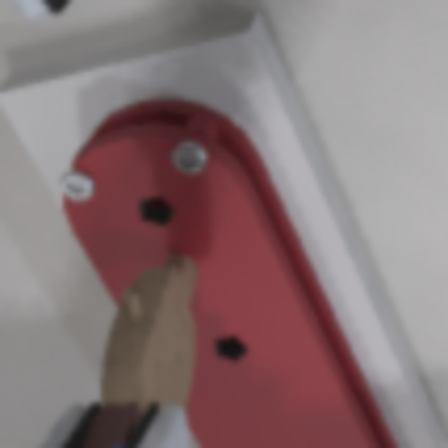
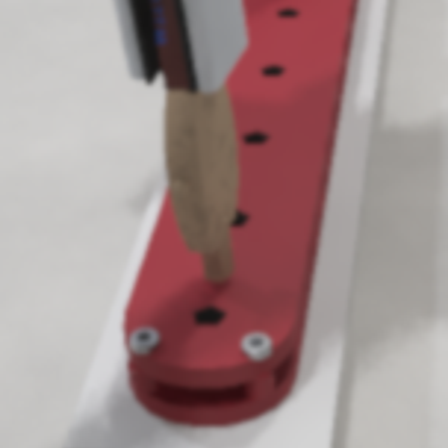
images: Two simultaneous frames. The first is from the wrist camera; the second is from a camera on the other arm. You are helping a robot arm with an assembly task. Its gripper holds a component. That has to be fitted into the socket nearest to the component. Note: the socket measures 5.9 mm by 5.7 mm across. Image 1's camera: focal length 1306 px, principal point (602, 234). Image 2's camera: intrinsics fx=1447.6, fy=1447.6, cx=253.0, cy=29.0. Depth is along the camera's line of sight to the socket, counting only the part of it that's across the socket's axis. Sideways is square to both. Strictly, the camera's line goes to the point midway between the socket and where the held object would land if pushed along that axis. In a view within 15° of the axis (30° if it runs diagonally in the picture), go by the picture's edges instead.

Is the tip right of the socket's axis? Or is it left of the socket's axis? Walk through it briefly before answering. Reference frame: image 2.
Tip at (218, 273), socket at (209, 316)
Gap along the axis ≈ 1.5 mm
Pushed straight in, it lands at (219, 280)
Its miss has a component of 12.4 px right
Scale that way ≈ 5.68 px/mm
Offset = 12.4 / 5.68 = 2.2 mm
=> right
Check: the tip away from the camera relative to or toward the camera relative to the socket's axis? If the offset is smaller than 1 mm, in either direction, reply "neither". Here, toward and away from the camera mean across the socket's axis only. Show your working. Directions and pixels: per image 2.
Image 2: tip at (218, 273), socket at (209, 316)
Image 1: tip at (180, 266), socket at (156, 211)
Let g be the gap along the axis, d the offset away from image 2's camera, and s the offset to the right in image 2
s ≈ 2.2 mm
In image 2 it looks 7.4 mm out along the axis: 0.79 g + 0.61 d = 7.4
In image 1 it looks 7.2 mm across the axis (right is positive): 0.82 d - 0.57 s = 7.2
Solving: g = 1.4 mm, d = 10.3 mm
=> away
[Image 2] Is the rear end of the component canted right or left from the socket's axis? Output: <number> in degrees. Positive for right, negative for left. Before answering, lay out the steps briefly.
Tip at (218, 273)
30 mm back along its center line: (198, 127)
If it were straight, that would be at (207, 128)
The difference has a component of 9.3 px left
At about 5.89 px/mm, that's 9.3 / 5.89 = 1.6 mm
Its rear end leans asin(1.6 / 30) = 3° that way, so its tip points right
=> -3
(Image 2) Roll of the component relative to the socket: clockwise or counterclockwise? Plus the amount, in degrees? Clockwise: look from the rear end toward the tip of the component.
Can't tell exactly from this view: somewhere between 16 degrees clockwise and 13 degrees counterclockwise. I'd look again from closer, or from another side.
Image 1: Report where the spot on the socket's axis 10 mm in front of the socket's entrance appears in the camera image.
(140, 246)
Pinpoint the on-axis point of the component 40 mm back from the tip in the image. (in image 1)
(129, 431)
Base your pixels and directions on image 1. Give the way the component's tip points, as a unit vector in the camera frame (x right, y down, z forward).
[-0.08, -0.56, 0.82]
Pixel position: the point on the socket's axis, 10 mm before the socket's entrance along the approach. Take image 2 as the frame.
(205, 268)
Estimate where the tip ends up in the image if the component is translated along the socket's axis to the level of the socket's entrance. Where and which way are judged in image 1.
(182, 261)
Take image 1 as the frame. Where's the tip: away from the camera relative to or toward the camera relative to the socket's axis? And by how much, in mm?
away, 7.7 mm
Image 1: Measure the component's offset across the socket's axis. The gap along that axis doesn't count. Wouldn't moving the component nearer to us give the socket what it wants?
Yes
